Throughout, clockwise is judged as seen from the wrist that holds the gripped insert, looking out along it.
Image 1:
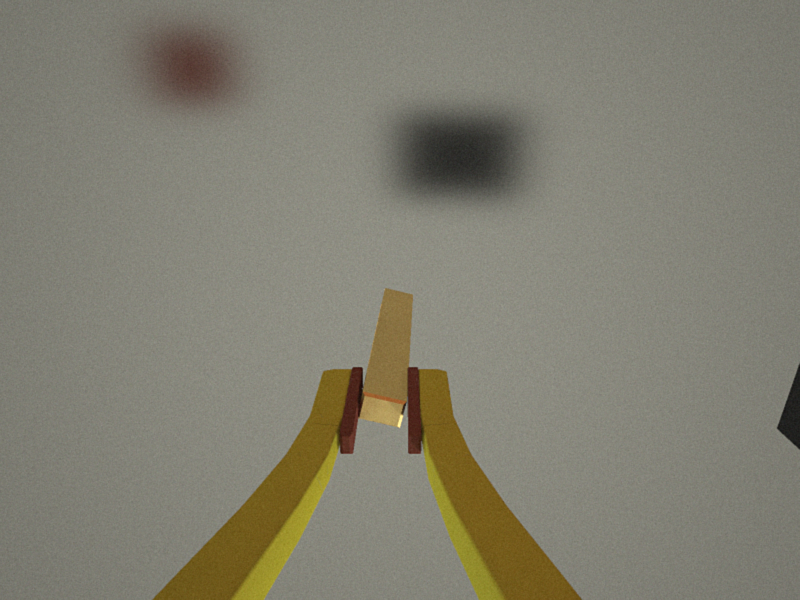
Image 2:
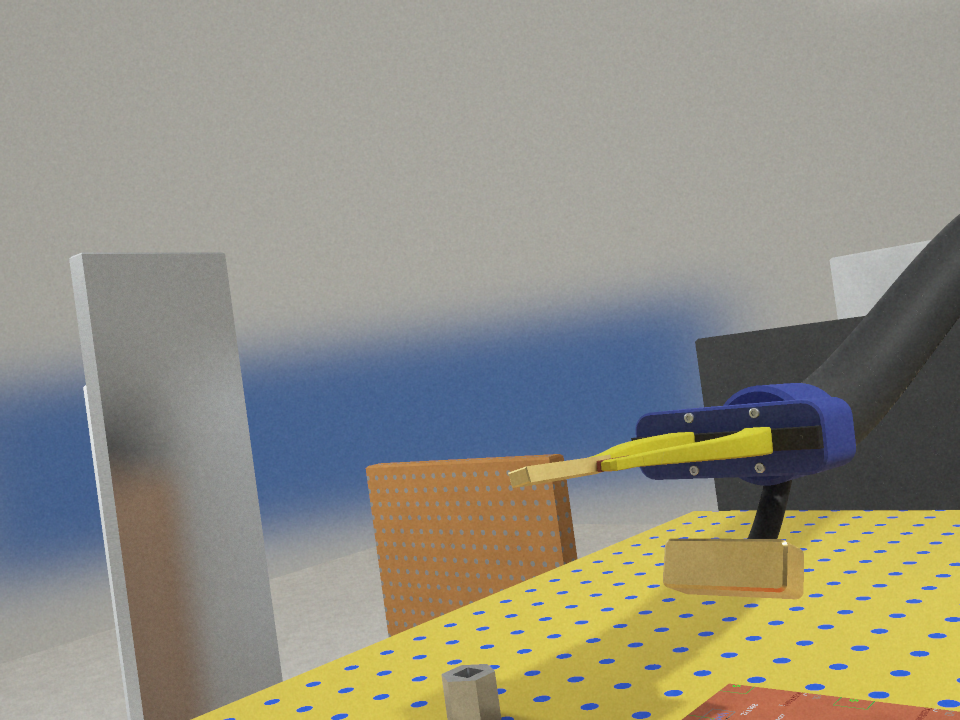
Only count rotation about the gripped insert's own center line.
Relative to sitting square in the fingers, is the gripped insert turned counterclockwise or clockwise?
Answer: clockwise
